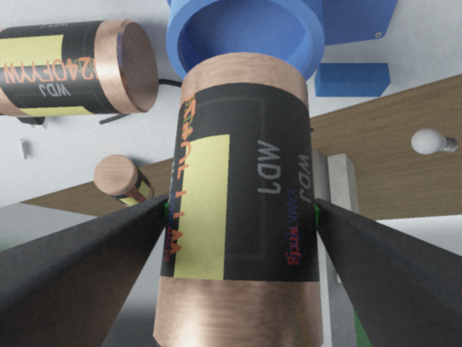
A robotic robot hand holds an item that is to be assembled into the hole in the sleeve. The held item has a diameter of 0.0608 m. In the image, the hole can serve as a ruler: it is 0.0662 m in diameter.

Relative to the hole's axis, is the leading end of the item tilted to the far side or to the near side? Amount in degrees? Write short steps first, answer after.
If it were straight, the item would be seen about 55° from end-on
It's seen about 55° from end-on
Its rear end leans 55 - 55 = 0°
Answer: 0 degrees
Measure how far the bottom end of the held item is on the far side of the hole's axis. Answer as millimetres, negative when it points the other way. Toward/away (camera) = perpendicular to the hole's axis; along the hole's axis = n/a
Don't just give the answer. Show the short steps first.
Leading end at (244, 95), hole at (244, 58)
Gap along the axis ≈ 24.2 mm
Pushed straight in, it lands at (245, 55)
Its miss has a component of 2.9 px to the near side
Scale that way ≈ 1.4 px/mm
Offset = 2.9 / 1.4 = 2.1 mm
Answer: -2.1
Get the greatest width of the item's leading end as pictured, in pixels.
117 px
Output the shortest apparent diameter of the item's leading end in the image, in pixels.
72 px
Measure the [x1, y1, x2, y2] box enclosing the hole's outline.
[181, 1, 308, 96]
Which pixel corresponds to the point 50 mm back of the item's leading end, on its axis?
(241, 193)
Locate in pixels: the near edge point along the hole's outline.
(245, 0)
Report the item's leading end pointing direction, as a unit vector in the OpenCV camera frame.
[0.03, -0.95, 0.32]
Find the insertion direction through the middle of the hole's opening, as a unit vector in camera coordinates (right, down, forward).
[0.03, -0.95, 0.32]
